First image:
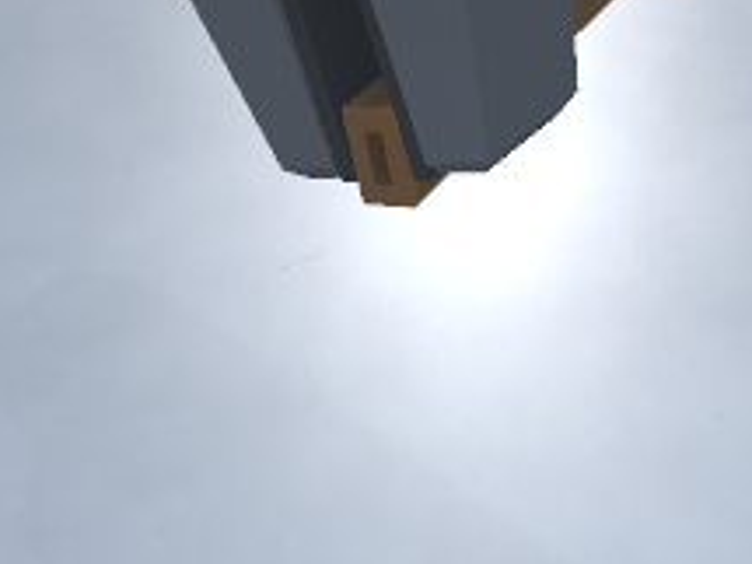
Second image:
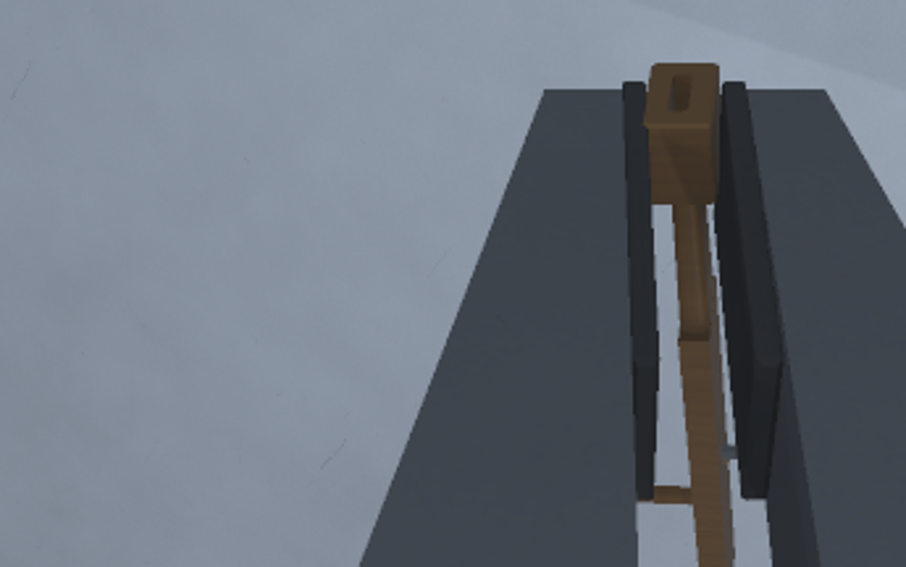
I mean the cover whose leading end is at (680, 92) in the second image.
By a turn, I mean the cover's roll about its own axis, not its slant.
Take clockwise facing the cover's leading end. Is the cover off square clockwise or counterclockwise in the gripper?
Clockwise

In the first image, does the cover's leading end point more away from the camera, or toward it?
Toward
